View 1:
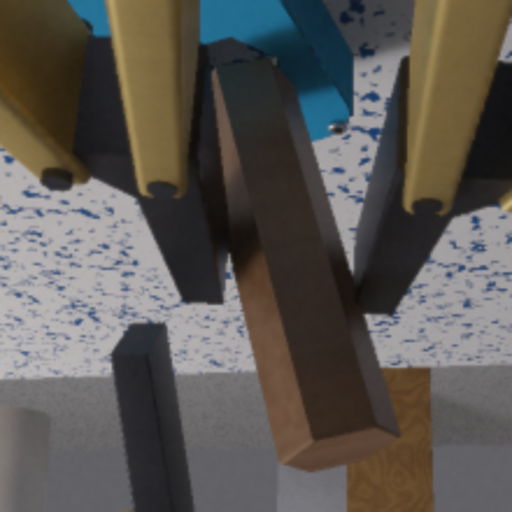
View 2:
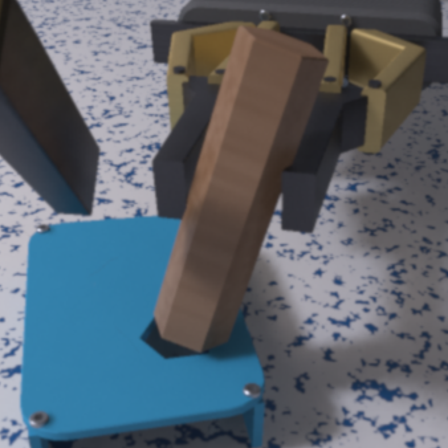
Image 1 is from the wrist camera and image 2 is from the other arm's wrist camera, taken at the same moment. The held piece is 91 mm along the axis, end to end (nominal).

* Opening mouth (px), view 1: (228, 73)
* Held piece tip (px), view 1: (243, 93)
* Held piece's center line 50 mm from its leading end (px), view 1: (292, 271)
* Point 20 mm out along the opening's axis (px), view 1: (225, 148)
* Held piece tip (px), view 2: (190, 329)
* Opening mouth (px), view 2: (181, 333)
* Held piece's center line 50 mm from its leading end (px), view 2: (236, 186)
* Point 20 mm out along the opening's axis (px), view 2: (180, 281)
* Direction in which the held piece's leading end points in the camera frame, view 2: [-0.32, 0.83, 0.46]
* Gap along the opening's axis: 4 mm
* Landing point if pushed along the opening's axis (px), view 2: (190, 339)
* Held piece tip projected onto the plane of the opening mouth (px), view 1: (244, 79)
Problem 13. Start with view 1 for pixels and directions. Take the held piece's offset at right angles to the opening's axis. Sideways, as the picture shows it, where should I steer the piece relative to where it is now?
Further left
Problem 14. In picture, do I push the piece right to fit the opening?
No
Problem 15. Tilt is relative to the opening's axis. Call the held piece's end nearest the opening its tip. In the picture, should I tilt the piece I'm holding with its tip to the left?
No
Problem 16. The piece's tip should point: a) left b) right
b
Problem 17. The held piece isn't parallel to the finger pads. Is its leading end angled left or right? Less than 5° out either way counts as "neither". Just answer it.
Left
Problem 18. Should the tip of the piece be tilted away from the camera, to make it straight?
No
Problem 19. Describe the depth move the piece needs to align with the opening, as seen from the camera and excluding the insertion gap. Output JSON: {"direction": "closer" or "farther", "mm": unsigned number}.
{"direction": "closer", "mm": 2}
